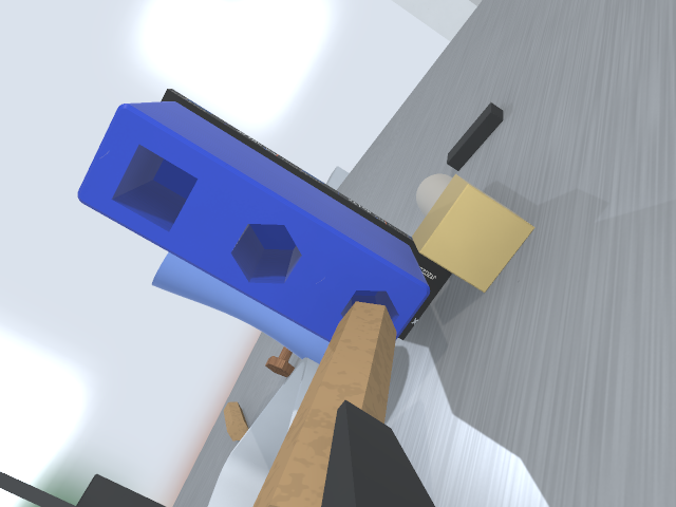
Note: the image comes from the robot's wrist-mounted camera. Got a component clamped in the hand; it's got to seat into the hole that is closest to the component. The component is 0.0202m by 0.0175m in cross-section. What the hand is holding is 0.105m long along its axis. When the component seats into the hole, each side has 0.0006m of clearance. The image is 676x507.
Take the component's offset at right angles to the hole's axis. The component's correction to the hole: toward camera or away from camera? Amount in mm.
Away from camera, 1 mm.

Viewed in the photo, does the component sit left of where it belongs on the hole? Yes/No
Yes

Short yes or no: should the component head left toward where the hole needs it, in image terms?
No

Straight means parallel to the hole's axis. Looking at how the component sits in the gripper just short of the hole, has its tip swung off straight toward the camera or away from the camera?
Its tip has swung 7° away from the camera.

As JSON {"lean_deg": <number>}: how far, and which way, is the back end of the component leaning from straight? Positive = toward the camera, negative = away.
{"lean_deg": 7}

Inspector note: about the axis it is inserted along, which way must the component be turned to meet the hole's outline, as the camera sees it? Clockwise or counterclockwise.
counterclockwise

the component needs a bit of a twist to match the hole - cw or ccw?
ccw

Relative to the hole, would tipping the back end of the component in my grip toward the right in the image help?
Yes
